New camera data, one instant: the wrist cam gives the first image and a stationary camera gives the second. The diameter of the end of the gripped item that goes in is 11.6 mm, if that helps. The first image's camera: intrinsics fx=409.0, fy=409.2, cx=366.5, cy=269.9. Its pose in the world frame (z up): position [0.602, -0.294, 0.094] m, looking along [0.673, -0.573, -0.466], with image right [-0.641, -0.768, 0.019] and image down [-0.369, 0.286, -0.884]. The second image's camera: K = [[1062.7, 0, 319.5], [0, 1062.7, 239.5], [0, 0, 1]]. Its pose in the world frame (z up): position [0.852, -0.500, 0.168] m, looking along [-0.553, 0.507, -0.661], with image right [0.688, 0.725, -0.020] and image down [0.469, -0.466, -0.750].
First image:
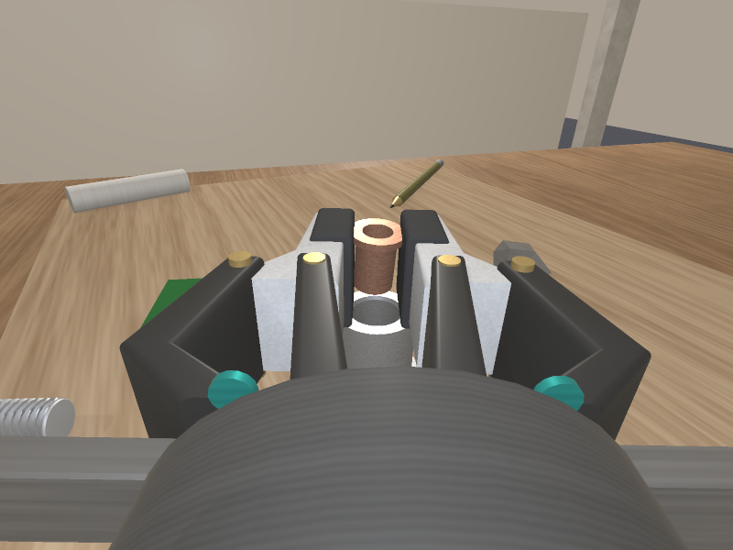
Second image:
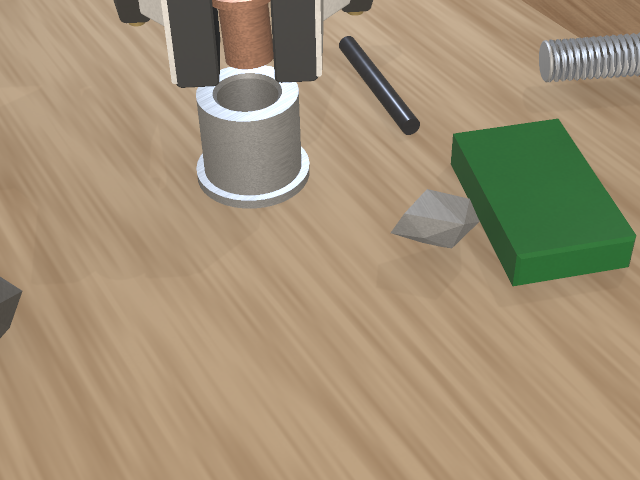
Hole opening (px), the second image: (247, 91)
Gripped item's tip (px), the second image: (249, 57)
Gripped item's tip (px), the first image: (372, 283)
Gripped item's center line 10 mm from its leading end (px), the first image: (375, 254)
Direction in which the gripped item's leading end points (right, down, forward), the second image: [0.08, 0.80, 0.59]
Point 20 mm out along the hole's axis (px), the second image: (241, 18)
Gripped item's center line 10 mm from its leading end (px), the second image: (244, 18)
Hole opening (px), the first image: (375, 310)
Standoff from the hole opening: 9 mm
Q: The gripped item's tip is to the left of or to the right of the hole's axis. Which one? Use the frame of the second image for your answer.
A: Right
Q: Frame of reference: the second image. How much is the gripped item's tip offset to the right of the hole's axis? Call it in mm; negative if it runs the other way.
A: +1
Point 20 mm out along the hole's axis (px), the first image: (378, 251)
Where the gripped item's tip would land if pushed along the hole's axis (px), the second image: (252, 91)
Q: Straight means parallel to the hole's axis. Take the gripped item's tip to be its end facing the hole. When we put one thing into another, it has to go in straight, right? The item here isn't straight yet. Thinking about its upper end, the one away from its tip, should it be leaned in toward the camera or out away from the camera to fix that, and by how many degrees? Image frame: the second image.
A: In toward the camera, 5.3 degrees.
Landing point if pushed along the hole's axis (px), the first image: (372, 310)
